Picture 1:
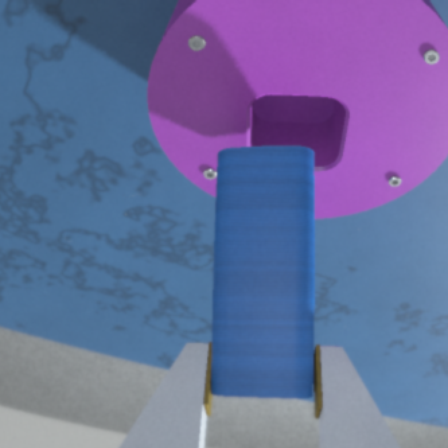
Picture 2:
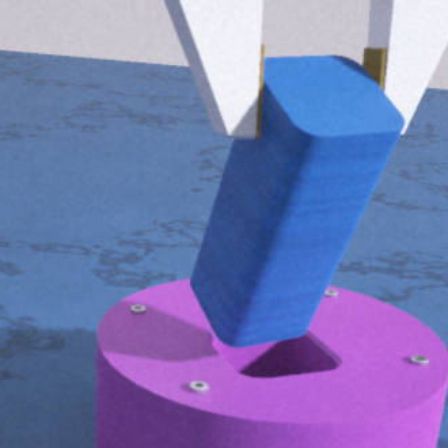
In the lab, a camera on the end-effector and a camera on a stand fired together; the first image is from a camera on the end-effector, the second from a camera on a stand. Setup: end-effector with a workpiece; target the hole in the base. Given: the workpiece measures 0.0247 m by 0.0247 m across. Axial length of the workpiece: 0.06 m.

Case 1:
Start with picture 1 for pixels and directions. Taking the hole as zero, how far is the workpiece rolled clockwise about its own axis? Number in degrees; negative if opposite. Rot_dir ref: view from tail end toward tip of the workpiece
-6

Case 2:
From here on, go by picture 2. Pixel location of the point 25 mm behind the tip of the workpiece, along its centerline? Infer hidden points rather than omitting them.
(278, 228)

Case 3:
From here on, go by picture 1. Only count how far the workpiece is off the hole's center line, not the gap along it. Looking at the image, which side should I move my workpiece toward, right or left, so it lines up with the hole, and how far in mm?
Right, 7.9 mm

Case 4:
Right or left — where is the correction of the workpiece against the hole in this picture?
Right

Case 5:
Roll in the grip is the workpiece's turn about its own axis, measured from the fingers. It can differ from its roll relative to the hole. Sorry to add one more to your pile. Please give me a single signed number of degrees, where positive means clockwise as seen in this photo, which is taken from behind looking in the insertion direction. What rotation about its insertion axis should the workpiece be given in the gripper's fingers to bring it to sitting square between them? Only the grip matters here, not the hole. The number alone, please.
6

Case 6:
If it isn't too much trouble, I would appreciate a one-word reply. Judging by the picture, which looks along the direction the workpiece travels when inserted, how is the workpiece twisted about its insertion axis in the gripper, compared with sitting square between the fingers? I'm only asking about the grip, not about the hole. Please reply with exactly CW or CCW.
CCW

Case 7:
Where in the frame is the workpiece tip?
(268, 163)

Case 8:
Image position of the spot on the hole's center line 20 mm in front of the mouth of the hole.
(298, 182)

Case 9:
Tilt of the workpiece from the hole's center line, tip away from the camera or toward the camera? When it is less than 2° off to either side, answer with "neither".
toward

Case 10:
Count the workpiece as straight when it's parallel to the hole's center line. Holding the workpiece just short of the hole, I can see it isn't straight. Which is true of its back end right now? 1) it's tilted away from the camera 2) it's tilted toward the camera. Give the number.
1

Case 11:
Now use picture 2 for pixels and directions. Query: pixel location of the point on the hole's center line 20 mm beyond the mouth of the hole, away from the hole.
(281, 274)

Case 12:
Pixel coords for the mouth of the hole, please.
(273, 349)

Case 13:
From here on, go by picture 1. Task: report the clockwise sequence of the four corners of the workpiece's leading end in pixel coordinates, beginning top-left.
(213, 148), (314, 145), (314, 178), (230, 179)

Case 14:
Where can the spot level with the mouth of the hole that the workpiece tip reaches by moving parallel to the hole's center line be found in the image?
(268, 134)

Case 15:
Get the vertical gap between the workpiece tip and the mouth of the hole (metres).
0.0130 m

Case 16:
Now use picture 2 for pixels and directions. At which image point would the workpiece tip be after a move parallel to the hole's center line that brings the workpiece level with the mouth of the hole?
(244, 352)

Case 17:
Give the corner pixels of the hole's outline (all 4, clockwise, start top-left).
(204, 333), (297, 323), (346, 366), (245, 378)

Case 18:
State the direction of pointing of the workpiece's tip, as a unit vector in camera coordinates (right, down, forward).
[-0.24, 0.65, 0.72]

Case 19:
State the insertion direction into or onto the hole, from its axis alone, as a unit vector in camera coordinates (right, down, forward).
[-0.07, 0.92, 0.39]

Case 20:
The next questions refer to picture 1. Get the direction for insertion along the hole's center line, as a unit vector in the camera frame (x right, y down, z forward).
[0.03, -0.88, 0.47]

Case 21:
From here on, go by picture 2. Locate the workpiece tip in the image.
(249, 303)

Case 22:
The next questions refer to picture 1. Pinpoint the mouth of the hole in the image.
(296, 134)

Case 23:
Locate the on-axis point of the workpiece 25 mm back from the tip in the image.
(266, 254)

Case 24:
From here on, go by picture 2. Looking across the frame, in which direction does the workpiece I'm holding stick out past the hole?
To the left.

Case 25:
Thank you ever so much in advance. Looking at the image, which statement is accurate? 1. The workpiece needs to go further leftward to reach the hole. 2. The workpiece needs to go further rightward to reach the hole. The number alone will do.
2
